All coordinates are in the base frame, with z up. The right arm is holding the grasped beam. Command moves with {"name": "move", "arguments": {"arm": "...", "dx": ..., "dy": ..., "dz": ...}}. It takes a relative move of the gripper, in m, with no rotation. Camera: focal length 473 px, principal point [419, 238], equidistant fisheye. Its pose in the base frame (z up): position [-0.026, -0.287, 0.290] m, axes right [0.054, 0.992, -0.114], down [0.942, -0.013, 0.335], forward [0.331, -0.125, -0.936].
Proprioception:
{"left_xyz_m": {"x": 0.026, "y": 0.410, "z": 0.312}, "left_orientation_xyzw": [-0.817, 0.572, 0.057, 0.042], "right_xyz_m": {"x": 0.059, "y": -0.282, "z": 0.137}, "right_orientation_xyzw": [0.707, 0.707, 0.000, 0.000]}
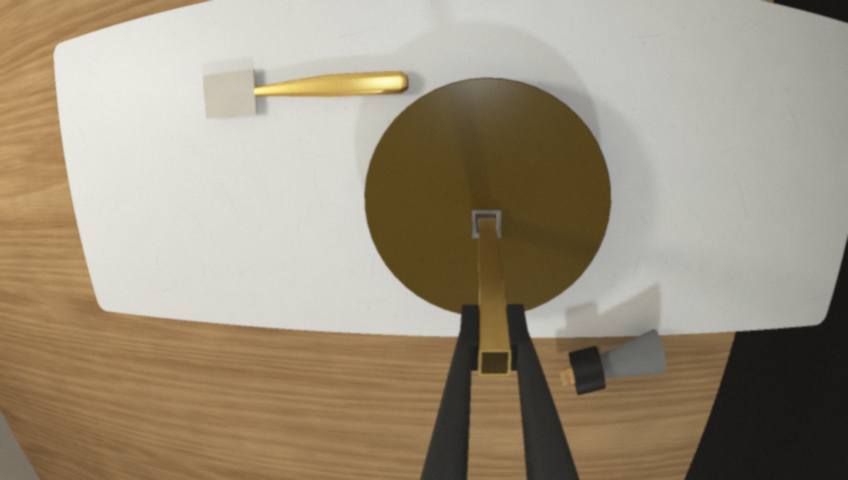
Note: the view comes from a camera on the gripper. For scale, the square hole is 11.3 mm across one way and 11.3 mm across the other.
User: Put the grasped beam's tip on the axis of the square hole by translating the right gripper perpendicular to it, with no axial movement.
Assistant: {"name": "move", "arguments": {"arm": "right", "dx": 0.000, "dy": 0.000, "dz": 0.000}}
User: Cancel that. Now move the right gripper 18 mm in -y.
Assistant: {"name": "move", "arguments": {"arm": "right", "dx": 0.000, "dy": -0.018, "dz": 0.000}}
